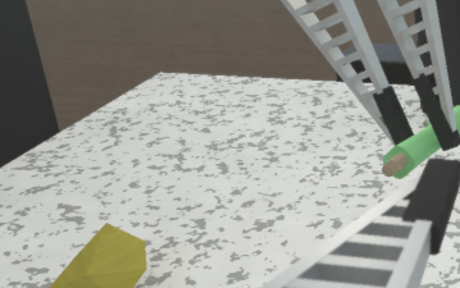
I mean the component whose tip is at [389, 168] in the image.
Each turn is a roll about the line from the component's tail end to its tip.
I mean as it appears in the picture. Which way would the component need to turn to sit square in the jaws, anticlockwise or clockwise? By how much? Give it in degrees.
clockwise, 18 degrees

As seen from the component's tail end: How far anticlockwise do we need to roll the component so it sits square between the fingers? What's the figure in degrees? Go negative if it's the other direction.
18

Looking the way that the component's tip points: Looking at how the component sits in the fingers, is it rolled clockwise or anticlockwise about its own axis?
clockwise

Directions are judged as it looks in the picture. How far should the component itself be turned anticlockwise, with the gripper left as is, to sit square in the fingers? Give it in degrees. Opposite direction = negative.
-18
